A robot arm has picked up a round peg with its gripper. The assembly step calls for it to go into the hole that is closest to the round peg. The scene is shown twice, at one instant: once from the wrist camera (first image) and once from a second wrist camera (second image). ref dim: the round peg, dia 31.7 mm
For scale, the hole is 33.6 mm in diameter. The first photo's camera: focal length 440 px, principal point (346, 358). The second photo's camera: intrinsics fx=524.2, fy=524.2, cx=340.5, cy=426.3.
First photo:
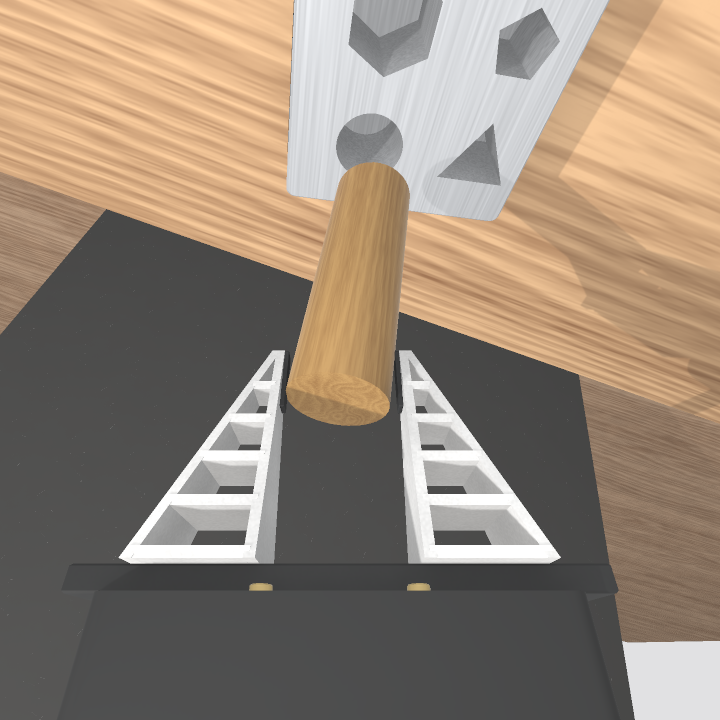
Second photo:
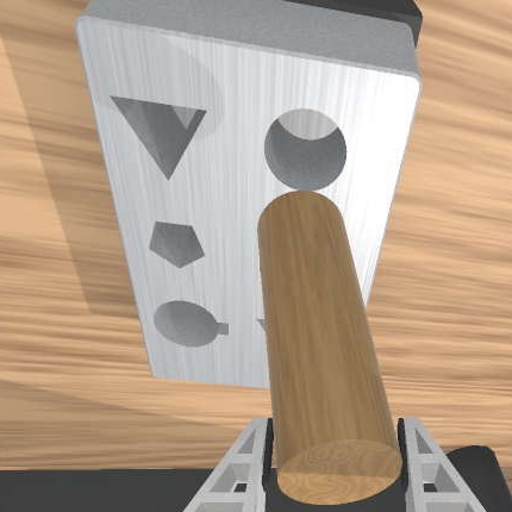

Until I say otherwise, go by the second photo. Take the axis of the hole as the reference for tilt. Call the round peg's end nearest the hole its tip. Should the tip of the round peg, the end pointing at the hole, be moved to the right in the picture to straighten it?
Yes
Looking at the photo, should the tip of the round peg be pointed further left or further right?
It should be pointed further right.
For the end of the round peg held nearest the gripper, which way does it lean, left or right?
right
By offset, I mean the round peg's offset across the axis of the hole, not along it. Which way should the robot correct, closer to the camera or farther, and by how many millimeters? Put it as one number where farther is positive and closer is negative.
-4.4 mm
